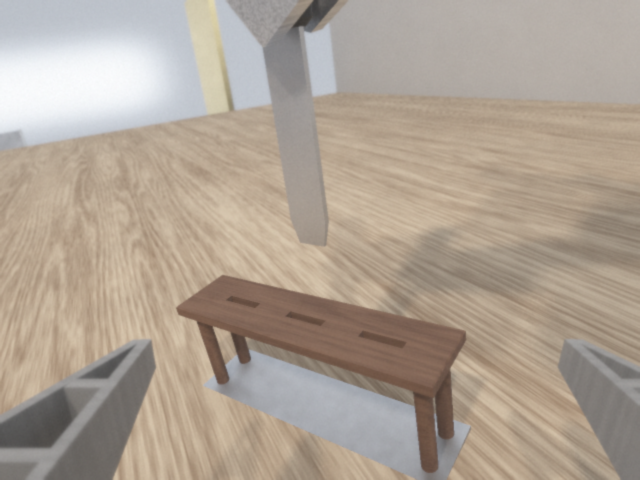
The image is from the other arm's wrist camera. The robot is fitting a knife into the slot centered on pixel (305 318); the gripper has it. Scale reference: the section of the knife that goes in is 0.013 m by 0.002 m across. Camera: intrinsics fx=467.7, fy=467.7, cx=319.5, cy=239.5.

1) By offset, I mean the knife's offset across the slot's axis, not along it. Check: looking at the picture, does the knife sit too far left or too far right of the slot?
Too far right

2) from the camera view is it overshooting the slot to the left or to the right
to the right

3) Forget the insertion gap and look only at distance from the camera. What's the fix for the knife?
Move it toward the camera.

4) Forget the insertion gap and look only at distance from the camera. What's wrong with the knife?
Too far from the camera.

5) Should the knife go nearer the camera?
Yes

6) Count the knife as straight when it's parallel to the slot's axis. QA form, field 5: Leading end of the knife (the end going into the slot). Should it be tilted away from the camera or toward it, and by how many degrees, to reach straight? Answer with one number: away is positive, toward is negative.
2°

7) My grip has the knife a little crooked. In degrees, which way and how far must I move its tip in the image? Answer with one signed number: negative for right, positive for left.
-2°

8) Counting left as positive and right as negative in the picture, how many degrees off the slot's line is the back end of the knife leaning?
-2°
